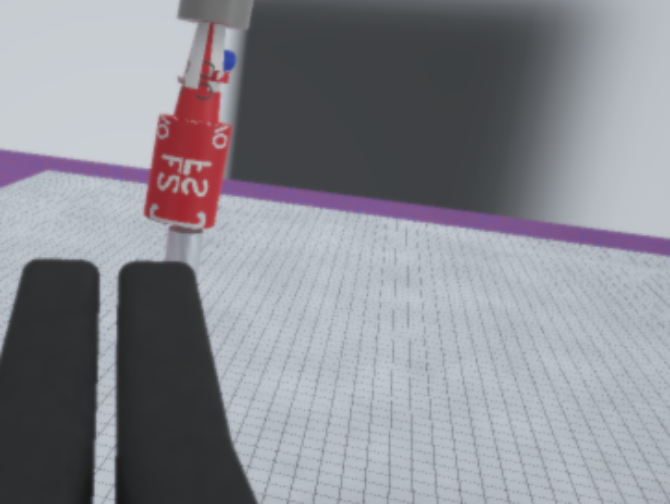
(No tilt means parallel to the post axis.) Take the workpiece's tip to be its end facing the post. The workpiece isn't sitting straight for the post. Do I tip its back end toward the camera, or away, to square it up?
Toward

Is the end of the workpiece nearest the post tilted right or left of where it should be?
left

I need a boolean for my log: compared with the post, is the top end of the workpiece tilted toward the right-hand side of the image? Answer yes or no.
yes

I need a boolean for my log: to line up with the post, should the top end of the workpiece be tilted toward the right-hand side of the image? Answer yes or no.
no

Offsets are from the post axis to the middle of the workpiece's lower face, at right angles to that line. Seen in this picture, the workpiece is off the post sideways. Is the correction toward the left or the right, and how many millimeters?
Toward the right, 1.8 mm

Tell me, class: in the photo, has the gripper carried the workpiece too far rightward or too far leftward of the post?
It has carried it too far leftward.

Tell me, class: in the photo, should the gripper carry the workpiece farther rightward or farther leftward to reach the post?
It should carry it farther rightward.
